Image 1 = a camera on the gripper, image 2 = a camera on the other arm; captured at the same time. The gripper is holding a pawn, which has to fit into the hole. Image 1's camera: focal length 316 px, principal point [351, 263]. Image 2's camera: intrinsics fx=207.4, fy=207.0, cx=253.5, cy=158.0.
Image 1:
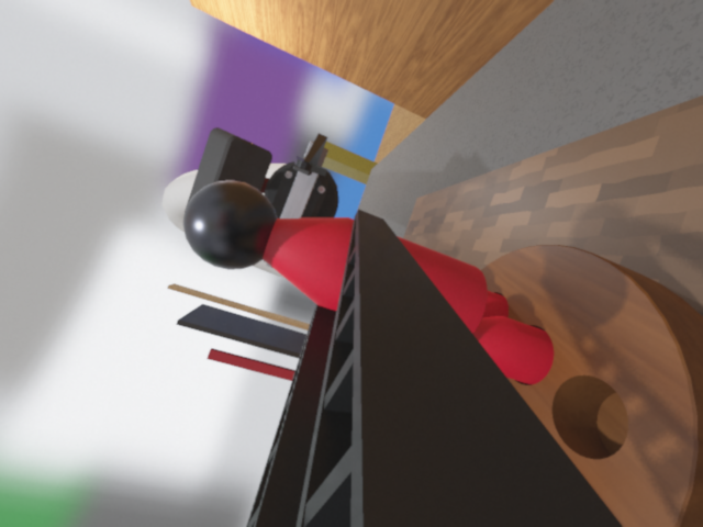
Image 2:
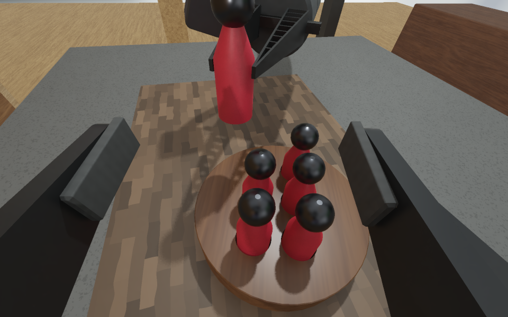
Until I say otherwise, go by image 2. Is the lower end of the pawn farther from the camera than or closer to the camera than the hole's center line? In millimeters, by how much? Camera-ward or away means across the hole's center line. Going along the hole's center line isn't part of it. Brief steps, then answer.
Image 2: leading end at [235, 114], hole at [259, 168]
Image 1: leading end at [459, 305], hole at [585, 414]
Let g be the gap along the axis, d the offset away from image 2's camera, and s the offset to the right in image 2
s ≈ -22.4 mm
In image 2 it looks 39.3 mm out along the axis: 0.65 g + 0.76 d + 0.06 s = 39.3
In image 1 it looks 33.0 mm out along the axis: 0.62 g - 0.69 d + 0.37 s = 33.0
Solving: g = 64.6 mm, d = -1.8 mm
So: Closer, 1.8 mm
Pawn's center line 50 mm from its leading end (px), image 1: [304, 251]
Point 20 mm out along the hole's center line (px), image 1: [541, 401]
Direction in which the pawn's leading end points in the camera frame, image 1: [0.92, 0.33, 0.21]
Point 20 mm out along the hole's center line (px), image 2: [260, 154]
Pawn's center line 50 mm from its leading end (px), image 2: [233, 43]
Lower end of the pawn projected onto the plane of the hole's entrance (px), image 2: [236, 168]
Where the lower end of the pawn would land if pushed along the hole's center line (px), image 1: [616, 360]
